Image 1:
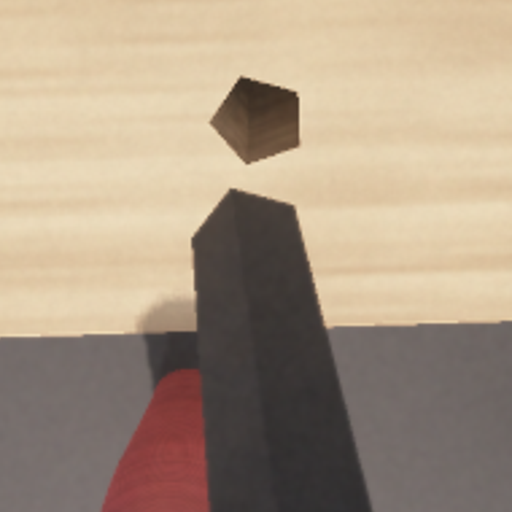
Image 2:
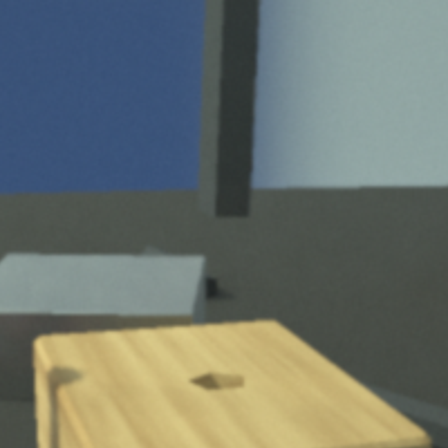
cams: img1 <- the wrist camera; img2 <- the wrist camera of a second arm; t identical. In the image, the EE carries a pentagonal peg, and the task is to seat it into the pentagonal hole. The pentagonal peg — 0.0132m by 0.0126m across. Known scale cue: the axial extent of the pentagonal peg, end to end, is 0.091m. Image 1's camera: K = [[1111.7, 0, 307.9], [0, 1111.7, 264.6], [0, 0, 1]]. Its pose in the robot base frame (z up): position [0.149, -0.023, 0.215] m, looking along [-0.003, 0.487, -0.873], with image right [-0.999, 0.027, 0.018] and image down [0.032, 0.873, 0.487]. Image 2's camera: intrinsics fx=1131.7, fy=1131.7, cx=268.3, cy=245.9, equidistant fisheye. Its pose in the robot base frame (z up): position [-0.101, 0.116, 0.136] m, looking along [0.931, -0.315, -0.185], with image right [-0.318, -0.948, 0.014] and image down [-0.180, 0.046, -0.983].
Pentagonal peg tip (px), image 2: (226, 211)
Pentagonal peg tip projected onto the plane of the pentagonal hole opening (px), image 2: (225, 380)
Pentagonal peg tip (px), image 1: (248, 236)
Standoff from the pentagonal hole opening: 42.3 mm
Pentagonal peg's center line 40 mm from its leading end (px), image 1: (280, 435)
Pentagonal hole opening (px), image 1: (258, 121)
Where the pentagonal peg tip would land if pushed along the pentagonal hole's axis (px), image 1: (256, 110)

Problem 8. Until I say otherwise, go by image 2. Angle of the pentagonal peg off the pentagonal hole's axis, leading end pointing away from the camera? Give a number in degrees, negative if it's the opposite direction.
6

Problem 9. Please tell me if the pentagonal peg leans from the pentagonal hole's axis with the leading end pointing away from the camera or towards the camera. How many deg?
Away, 6°
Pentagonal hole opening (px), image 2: (218, 381)

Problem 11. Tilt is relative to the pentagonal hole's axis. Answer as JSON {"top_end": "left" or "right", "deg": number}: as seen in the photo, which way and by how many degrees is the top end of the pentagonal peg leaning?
{"top_end": "right", "deg": 2}

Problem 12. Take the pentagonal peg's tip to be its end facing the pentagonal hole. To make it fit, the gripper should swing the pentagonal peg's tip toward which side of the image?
Right
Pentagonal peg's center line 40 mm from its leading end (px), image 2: (233, 44)
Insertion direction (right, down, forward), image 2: [-0.01, 0.98, 0.19]
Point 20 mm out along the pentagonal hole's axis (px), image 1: (255, 173)
